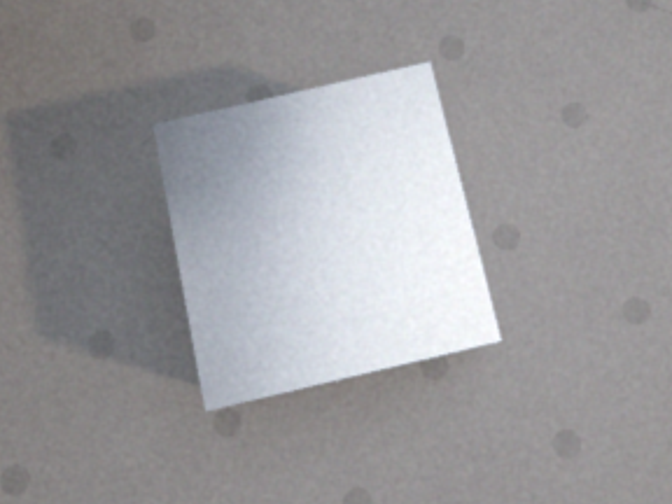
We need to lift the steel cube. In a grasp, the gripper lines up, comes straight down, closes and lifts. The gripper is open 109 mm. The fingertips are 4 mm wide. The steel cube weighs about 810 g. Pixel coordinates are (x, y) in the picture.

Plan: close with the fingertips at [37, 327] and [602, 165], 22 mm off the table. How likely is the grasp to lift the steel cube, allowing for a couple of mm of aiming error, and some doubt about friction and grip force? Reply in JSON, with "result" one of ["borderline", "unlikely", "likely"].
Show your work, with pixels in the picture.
Way in: clear.
The fingers overlap it by 25 mm from their tips.
Width at the pads: 47 mm
Once gripped, the pads press on it head-on.
Weight: about 810 g
Center of mass: [333, 248], 1 mm horizontally from the middle of where it's gripped
The pads can hold that.
Answer: {"result": "likely"}
